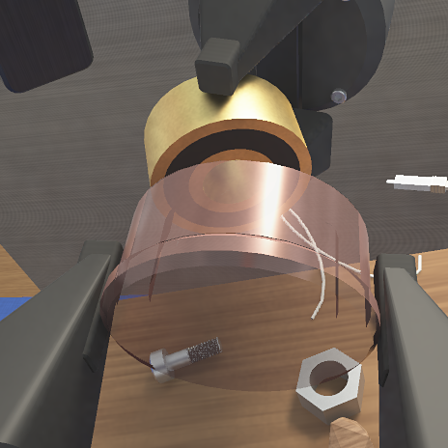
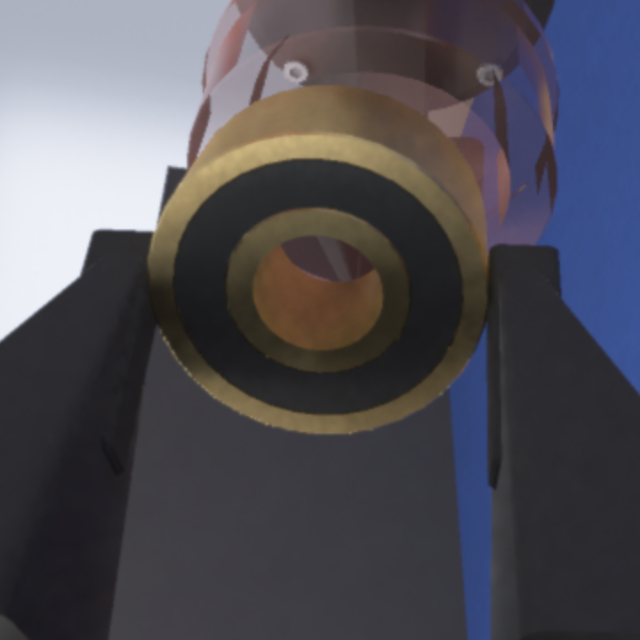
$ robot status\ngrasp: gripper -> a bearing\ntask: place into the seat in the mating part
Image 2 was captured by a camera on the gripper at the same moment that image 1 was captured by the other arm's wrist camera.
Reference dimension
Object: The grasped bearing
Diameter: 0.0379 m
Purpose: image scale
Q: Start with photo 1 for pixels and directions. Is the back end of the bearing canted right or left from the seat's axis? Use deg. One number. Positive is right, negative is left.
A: -16
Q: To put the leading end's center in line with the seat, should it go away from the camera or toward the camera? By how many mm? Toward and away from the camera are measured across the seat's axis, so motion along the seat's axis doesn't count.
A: Away, 2.6 mm
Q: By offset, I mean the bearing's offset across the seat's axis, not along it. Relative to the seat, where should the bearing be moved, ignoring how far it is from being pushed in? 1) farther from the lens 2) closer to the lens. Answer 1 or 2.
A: 1
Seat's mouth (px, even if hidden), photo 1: (251, 243)
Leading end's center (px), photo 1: (233, 182)
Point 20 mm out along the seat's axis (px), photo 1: (258, 178)
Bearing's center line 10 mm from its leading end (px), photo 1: (226, 153)
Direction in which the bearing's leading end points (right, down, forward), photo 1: [0.24, 0.78, -0.58]
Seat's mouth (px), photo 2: (371, 189)
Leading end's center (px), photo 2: (334, 231)
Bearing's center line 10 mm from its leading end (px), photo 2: (324, 267)
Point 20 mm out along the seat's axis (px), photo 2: (360, 291)
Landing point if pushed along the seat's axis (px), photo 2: (345, 158)
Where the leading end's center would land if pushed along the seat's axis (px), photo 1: (226, 232)
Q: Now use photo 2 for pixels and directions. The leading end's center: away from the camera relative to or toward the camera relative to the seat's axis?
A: Toward
